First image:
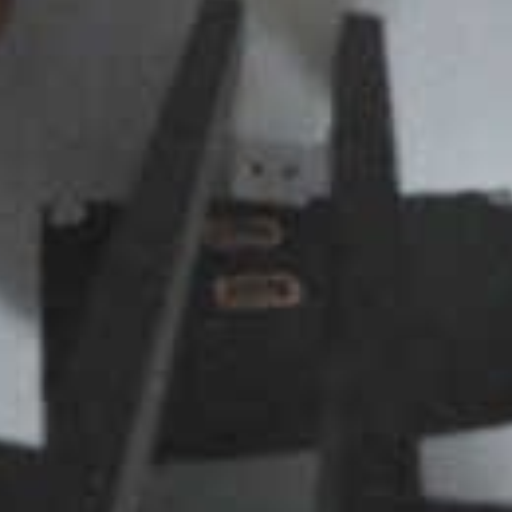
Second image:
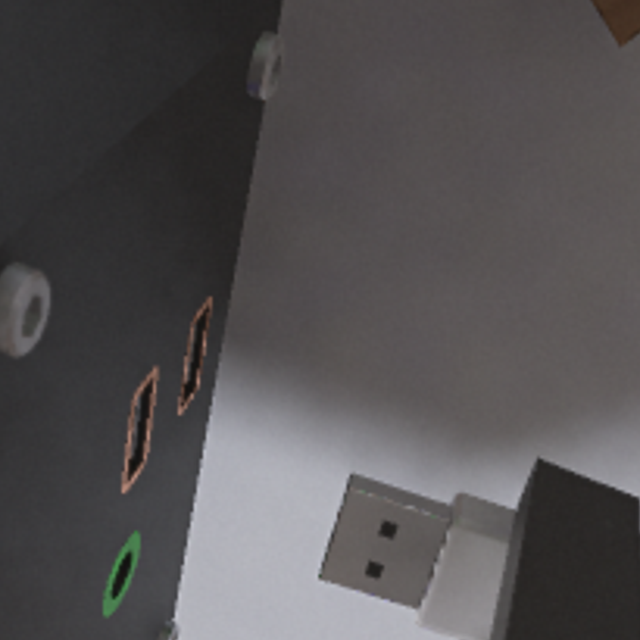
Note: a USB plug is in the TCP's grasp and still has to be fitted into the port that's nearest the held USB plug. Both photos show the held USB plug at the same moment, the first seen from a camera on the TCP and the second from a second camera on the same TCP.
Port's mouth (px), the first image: (257, 291)
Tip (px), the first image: (270, 196)
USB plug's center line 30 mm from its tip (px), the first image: (291, 19)
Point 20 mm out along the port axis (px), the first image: (269, 202)
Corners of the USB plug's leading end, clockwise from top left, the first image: (235, 185), (307, 193), (307, 207), (232, 198)
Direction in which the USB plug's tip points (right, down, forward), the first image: [-0.09, 0.91, 0.40]
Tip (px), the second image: (334, 526)
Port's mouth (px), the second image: (139, 431)
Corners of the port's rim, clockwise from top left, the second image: (154, 374), (142, 461), (125, 487), (135, 398)
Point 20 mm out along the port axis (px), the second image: (304, 495)
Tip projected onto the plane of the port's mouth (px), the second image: (124, 445)
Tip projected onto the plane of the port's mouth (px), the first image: (255, 307)
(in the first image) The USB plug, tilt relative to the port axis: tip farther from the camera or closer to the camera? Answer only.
Closer
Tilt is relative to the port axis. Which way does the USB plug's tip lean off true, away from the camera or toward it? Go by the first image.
Toward
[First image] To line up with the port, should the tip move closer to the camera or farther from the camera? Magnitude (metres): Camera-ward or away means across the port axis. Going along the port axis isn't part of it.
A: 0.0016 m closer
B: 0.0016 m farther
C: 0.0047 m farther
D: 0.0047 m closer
C
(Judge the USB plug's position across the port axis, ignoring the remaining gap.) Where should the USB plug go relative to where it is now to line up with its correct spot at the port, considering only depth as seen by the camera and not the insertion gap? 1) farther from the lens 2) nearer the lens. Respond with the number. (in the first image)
1
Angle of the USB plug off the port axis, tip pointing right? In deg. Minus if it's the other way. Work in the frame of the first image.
1
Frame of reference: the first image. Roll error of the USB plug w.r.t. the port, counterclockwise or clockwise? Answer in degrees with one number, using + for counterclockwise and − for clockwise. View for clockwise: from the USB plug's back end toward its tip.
-16
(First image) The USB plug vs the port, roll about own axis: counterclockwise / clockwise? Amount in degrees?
Clockwise, 16°
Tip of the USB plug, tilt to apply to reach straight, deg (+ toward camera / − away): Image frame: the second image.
-6°
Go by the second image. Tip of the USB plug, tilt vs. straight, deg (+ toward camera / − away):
6°
